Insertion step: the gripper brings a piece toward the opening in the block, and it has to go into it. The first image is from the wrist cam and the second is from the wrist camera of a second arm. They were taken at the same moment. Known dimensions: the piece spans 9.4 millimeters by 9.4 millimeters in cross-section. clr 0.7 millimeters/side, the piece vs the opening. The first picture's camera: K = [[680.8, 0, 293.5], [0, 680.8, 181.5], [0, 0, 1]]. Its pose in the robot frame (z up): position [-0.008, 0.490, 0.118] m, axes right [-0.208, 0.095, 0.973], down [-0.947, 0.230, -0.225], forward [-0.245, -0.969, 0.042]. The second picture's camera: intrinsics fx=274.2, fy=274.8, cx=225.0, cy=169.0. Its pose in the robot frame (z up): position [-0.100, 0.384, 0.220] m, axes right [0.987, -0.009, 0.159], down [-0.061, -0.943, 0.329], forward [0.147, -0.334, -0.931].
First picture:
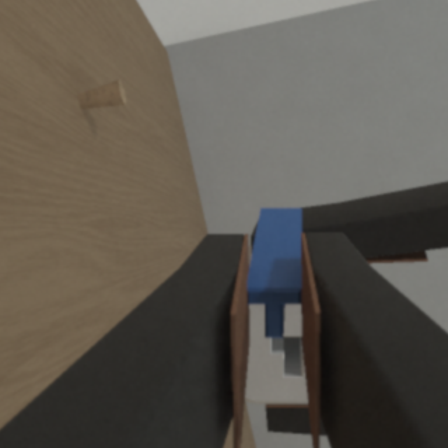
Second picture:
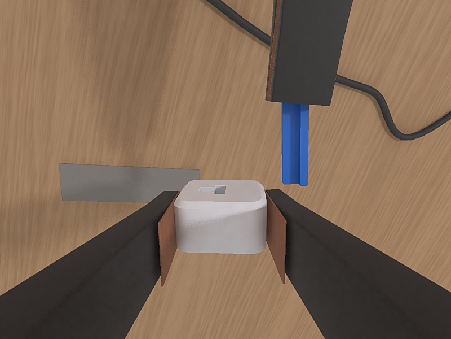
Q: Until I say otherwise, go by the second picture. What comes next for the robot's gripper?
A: Swing the piece's tail end 2.1 degrees to the right and 2.3 degrees nearer to the camera, pivoting on its tip. Shift the piece 34 mm to the left and 4 mm nearer to the camera. Then guide it straight in.
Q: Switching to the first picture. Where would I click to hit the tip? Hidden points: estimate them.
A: (281, 226)
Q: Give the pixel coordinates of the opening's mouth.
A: (293, 357)
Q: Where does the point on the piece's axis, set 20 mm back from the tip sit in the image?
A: (278, 260)
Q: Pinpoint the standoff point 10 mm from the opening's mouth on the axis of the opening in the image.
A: (294, 378)
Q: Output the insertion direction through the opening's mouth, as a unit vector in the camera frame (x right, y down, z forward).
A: [-0.03, -0.24, 0.97]
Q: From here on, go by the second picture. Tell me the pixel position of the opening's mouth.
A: (212, 189)
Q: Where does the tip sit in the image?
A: (293, 183)
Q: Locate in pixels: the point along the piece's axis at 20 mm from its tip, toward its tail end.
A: (293, 135)
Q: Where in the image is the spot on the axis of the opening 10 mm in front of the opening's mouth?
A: (211, 166)
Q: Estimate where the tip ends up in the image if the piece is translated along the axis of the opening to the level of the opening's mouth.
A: (293, 187)
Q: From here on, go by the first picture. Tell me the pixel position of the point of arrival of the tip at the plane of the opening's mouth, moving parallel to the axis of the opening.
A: (281, 224)
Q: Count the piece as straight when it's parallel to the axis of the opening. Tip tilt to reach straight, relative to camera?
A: 1.8° away from the camera.
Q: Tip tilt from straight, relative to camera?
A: 1.8° toward the camera.
